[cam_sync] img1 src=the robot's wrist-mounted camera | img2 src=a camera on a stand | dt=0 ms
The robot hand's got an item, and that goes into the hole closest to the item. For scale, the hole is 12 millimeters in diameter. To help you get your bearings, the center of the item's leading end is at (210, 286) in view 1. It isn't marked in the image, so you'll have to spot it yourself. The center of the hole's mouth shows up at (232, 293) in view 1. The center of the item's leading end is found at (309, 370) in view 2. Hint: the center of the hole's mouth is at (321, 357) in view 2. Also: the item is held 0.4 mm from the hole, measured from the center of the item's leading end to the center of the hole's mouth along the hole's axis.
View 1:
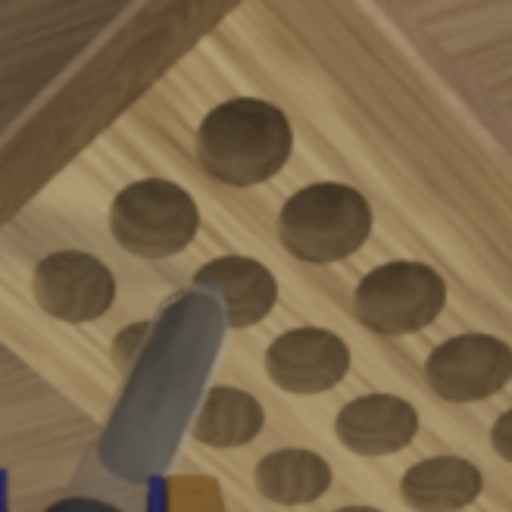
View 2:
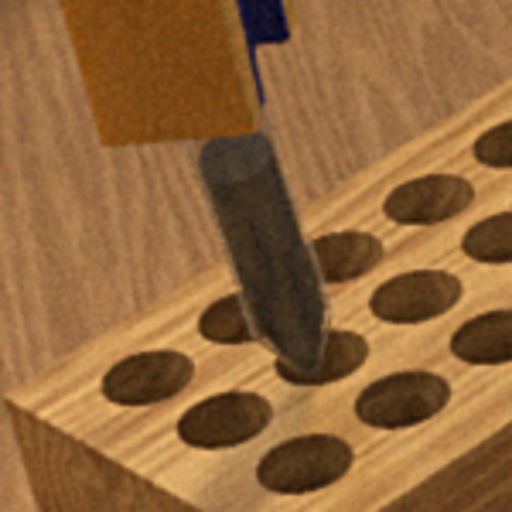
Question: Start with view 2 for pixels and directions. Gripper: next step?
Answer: Swing the item's back end 3° to the right and 11° further from the camera, pivoting on its tip. Shift the item 2 mm to the right and 3 mm further from the camera. Then slide it straight in.
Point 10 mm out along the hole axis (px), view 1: (230, 336)
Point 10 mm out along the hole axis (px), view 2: (304, 290)
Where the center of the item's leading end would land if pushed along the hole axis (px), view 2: (310, 372)
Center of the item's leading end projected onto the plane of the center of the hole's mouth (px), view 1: (210, 285)
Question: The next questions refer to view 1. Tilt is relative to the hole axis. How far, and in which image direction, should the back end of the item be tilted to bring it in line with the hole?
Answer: 12° to the right
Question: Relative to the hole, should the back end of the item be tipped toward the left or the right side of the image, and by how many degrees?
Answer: Toward the right side, 12 degrees
